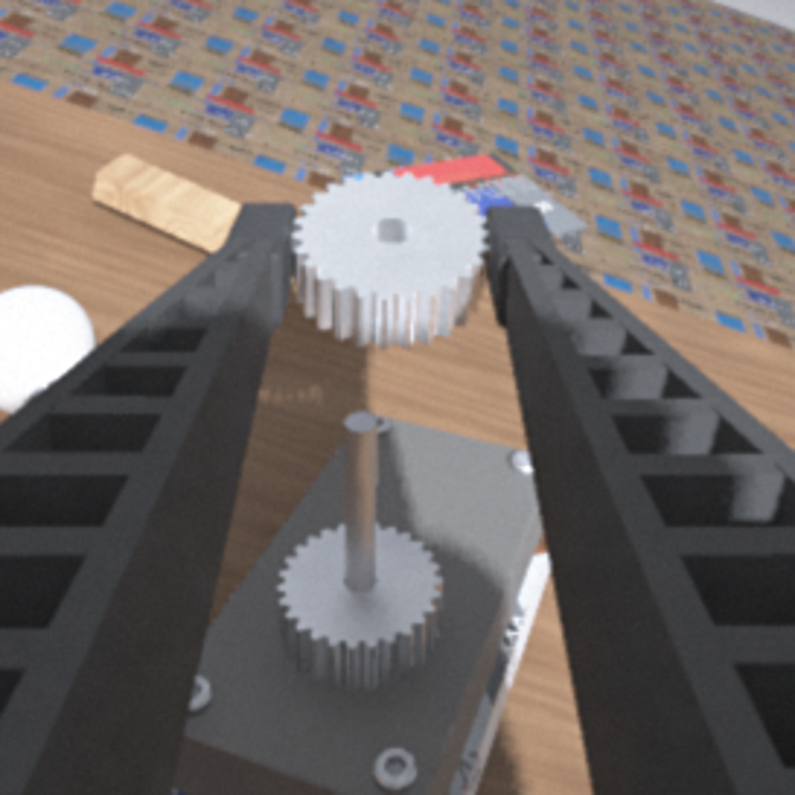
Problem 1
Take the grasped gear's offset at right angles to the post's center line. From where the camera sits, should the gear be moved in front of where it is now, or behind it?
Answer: behind
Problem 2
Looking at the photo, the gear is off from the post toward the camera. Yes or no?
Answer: Yes
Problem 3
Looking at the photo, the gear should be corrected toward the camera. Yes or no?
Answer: No
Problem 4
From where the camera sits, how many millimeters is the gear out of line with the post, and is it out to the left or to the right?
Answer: 4.3 mm, to the right
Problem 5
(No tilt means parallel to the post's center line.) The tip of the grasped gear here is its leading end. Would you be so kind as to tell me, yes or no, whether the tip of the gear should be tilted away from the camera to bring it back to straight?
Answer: No
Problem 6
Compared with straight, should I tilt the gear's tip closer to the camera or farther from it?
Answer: Closer to the camera.
